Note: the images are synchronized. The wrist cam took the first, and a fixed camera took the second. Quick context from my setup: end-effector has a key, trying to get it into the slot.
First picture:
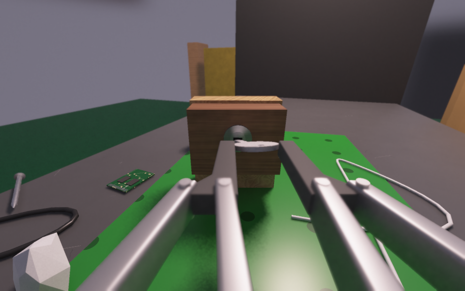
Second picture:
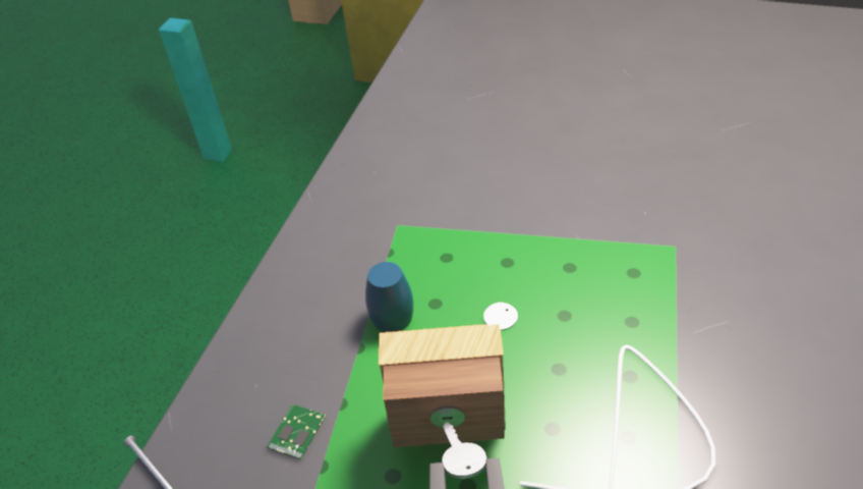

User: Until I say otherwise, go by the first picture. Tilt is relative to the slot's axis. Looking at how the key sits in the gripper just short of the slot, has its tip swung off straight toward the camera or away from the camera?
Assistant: Its tip has swung 14° away from the camera.
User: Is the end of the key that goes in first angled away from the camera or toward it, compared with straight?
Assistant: away
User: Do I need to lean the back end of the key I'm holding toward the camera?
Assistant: No.
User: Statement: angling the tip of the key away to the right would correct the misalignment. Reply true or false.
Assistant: true
